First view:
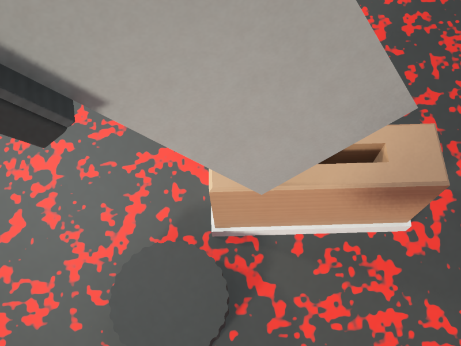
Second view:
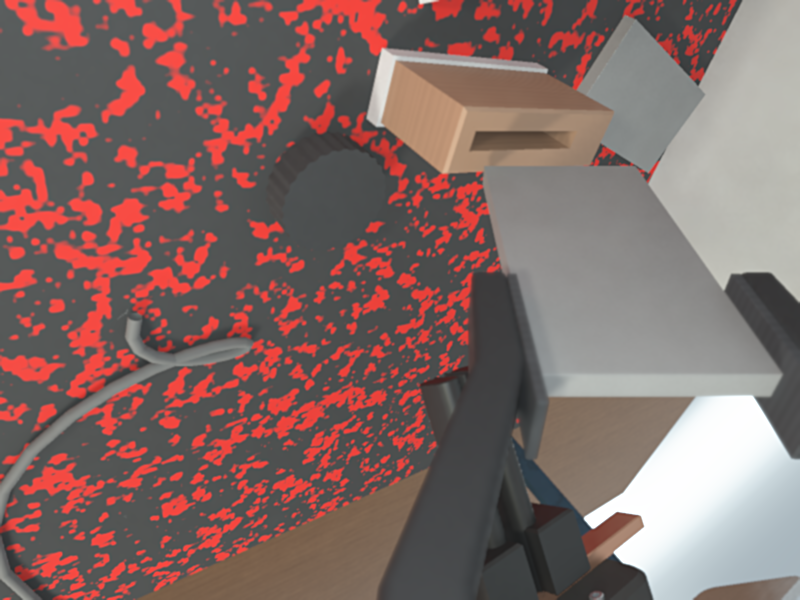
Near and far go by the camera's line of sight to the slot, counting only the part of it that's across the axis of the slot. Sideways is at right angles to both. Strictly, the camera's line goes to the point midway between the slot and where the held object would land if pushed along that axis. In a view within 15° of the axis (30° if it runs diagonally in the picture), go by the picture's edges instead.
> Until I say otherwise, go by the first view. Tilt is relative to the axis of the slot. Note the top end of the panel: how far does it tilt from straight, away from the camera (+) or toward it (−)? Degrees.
-16.7°
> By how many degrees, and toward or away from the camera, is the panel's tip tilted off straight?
16.7 degrees, away from the camera.
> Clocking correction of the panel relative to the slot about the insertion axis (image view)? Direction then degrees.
CW 15.0 deg
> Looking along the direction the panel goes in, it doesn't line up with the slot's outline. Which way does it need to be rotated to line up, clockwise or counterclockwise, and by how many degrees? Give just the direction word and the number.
clockwise 15.0
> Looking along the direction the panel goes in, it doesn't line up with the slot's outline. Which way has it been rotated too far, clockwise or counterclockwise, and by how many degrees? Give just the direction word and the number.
counterclockwise 15.0
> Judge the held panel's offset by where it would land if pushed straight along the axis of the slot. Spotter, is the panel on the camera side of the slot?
Yes
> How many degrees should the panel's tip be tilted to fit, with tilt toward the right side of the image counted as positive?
-29.7°
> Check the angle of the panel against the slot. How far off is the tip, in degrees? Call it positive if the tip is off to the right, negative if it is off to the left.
+29.7°
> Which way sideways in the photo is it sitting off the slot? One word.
right
